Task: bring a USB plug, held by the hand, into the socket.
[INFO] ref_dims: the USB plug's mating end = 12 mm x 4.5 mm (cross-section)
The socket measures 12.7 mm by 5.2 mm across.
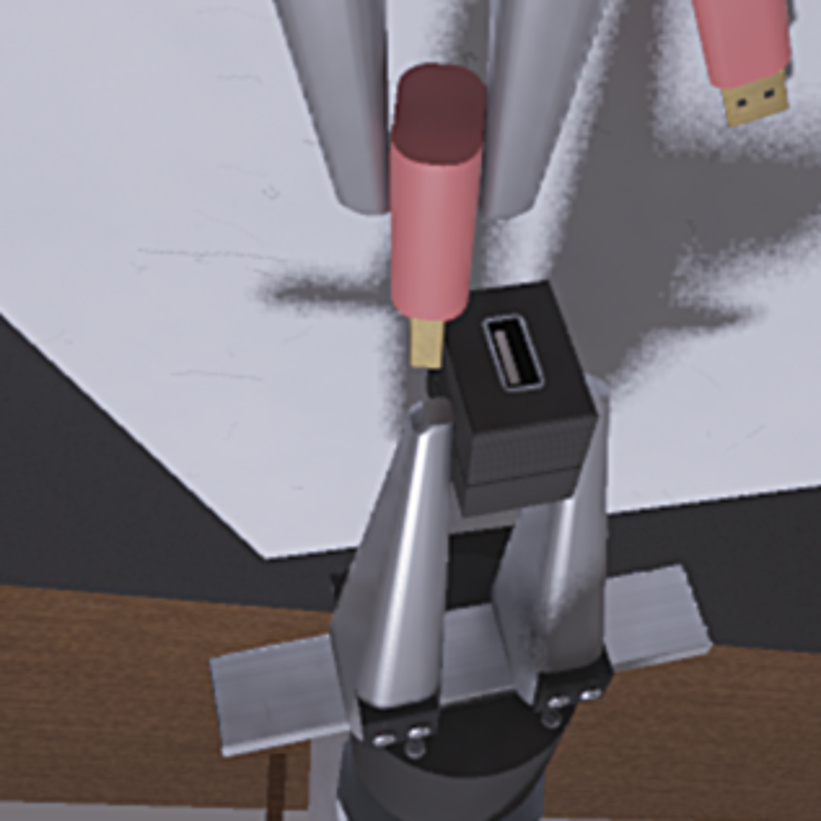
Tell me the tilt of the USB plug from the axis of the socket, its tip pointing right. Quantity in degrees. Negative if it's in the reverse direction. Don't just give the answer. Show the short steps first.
Tip at (428,333)
30 mm back along its center line: (436,168)
If it were straight, that would be at (437,160)
The difference has a component of 0.2 px left
At about 8.6 px/mm, that's 0.2 / 8.6 = 0.0 mm
Its back end leans asin(0.0 / 30) = 0° that way
So: 0
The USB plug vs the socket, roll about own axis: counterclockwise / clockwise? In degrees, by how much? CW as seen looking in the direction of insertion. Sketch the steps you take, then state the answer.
Across its tip, its midline runs from (413,332) to (444,335)
Matched to the socket, that would run from (413,336) to (443,331)
So it's rolled about 17° clockwise
So: clockwise, 17°
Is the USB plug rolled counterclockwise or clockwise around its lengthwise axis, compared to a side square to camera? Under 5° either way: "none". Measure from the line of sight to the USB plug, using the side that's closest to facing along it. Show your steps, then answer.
Across its tip, its midline runs from (413,332) to (444,335)
Square to the camera, that would run from (412,332) to (444,334)
So it's rolled about 2° clockwise
So: none
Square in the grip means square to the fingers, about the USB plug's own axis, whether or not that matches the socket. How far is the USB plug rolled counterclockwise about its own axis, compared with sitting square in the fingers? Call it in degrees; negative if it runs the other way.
-3
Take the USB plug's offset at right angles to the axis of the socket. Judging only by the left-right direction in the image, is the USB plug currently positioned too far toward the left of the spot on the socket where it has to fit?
Yes
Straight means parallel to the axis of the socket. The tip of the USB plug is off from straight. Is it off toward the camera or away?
away
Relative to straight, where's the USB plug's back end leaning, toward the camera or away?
It's leaning toward the camera.
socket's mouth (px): (513,352)
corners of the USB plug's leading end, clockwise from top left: (416,299), (446,301), (441,369), (409,366)
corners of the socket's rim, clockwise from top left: (485,321), (519,316), (542,384), (507,389)
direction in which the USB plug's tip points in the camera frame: [-0.07, 0.39, 0.92]
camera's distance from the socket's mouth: 15.0 cm
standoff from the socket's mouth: 2.7 mm
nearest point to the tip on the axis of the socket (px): (515,340)
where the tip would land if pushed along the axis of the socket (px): (427,346)
